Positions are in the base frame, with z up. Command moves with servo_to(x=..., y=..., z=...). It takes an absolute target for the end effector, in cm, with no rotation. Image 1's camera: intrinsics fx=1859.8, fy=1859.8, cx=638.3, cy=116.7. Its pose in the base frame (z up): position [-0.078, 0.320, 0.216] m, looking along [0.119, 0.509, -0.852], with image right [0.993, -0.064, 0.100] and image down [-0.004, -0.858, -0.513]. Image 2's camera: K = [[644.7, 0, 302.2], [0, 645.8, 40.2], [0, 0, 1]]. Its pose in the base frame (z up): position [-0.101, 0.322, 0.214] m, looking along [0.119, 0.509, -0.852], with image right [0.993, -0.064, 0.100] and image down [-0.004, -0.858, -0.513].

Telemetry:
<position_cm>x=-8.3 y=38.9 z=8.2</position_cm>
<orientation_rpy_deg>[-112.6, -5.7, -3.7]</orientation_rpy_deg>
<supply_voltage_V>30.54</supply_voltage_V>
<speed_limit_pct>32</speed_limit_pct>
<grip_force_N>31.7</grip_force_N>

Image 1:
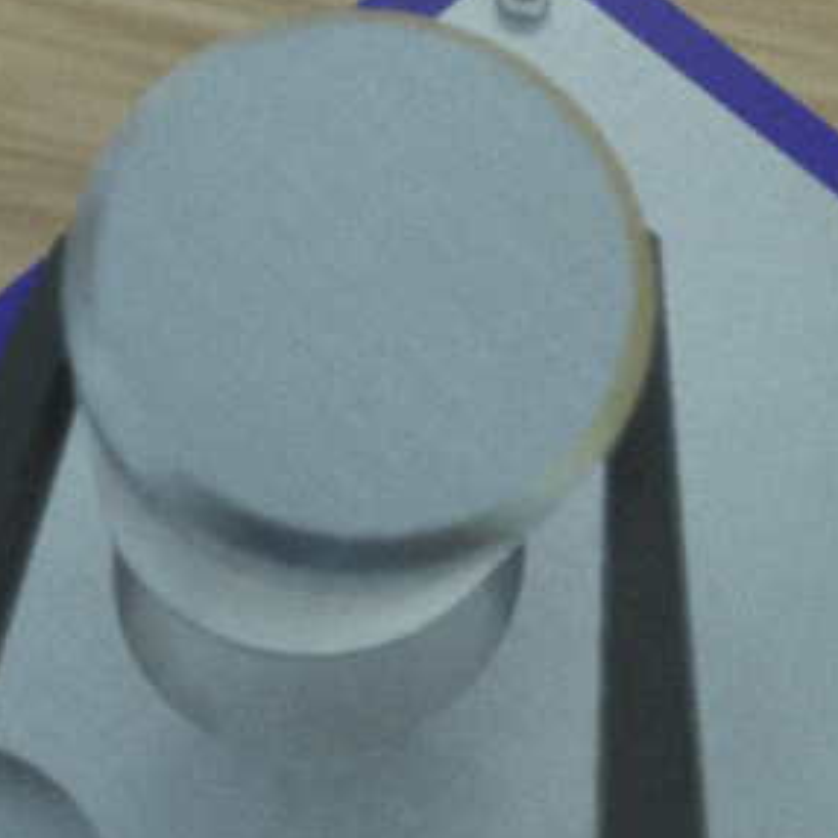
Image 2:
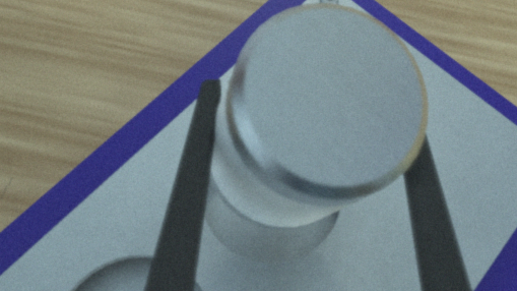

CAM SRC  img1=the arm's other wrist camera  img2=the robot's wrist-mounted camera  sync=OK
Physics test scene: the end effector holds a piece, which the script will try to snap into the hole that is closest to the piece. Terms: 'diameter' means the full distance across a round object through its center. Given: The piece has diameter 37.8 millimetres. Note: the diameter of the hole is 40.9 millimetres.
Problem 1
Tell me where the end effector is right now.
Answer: x=-8.3 y=38.9 z=8.2
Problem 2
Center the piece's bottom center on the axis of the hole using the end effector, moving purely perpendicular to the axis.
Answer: servo_to(x=-8.3, y=38.7, z=8.2)
